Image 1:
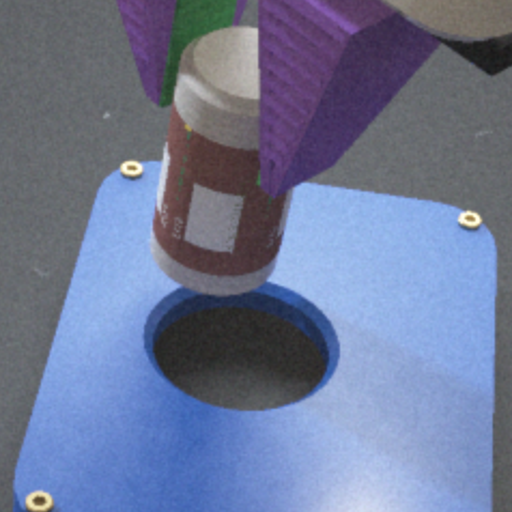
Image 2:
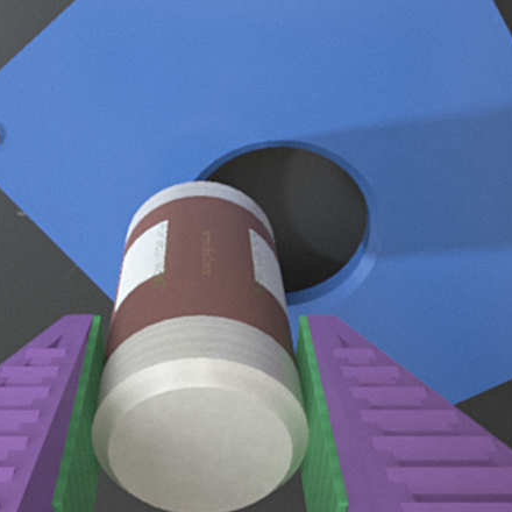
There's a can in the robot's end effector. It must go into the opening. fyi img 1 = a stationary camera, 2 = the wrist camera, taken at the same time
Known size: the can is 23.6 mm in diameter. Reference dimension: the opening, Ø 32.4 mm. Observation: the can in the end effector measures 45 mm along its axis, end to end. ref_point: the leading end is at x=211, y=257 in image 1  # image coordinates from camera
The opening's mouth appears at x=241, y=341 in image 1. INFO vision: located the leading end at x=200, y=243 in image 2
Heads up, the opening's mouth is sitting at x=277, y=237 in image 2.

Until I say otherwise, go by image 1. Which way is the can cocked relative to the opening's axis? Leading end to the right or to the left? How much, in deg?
4° left

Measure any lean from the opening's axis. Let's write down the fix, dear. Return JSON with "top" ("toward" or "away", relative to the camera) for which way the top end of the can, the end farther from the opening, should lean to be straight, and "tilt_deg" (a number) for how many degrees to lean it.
{"top": "away", "tilt_deg": 3}

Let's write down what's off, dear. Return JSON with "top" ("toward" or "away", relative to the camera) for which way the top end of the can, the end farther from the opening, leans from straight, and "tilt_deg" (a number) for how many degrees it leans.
{"top": "toward", "tilt_deg": 3}

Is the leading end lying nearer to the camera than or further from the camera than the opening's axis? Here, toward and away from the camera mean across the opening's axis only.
further

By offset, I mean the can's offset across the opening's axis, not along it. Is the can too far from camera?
Yes

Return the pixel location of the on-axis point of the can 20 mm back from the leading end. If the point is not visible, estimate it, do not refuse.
x=228, y=175

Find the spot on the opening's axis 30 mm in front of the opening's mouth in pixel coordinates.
x=258, y=212

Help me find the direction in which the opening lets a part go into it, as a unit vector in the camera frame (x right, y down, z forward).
[-0.08, 0.76, 0.64]

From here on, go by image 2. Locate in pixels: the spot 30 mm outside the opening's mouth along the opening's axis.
x=280, y=344

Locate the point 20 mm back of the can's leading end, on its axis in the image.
x=200, y=315

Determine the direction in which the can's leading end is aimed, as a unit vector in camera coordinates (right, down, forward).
[0.00, -0.56, 0.83]

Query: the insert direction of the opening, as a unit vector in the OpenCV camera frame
[0.08, -0.56, 0.83]

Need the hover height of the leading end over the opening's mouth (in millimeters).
9

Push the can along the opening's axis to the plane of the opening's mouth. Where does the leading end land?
x=204, y=215

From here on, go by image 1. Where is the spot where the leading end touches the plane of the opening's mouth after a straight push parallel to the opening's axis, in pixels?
x=207, y=296

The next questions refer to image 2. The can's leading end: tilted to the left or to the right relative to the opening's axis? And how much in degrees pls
5° left

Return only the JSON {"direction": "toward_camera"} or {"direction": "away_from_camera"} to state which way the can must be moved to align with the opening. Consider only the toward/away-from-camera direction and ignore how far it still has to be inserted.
{"direction": "away_from_camera"}
